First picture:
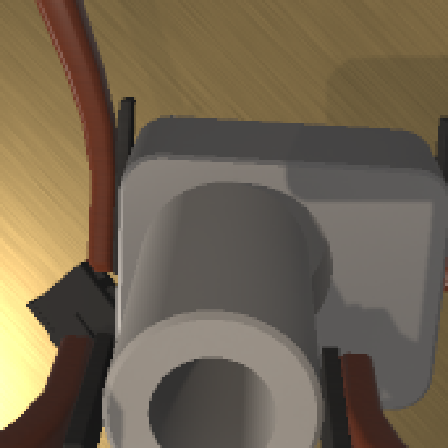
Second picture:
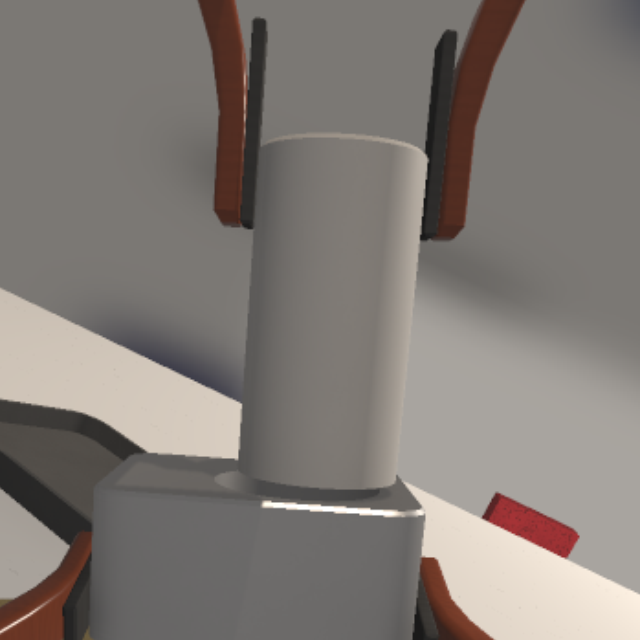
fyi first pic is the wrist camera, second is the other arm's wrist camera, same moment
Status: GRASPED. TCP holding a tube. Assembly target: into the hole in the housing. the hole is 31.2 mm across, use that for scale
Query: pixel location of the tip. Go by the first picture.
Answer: (224, 262)

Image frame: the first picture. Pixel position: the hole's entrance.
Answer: (244, 268)

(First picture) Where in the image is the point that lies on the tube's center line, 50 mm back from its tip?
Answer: (214, 391)

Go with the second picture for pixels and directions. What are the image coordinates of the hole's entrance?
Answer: (296, 484)

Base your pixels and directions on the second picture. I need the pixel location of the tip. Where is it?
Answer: (316, 474)

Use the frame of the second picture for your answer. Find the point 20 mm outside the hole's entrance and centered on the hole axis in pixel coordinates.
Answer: (305, 377)

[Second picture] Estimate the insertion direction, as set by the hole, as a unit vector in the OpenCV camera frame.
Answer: [-0.07, 0.98, 0.18]

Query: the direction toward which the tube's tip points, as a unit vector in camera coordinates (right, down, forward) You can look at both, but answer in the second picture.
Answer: [-0.07, 0.98, 0.18]

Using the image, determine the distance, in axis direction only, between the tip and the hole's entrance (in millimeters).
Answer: 2.4 mm

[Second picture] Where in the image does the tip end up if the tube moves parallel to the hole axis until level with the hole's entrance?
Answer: (315, 487)

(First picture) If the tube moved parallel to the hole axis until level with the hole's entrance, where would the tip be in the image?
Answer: (225, 257)

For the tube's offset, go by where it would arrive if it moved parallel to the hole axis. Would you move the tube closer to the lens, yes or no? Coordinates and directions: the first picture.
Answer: No

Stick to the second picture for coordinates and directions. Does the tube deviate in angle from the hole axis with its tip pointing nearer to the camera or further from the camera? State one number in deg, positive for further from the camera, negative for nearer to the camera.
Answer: 0
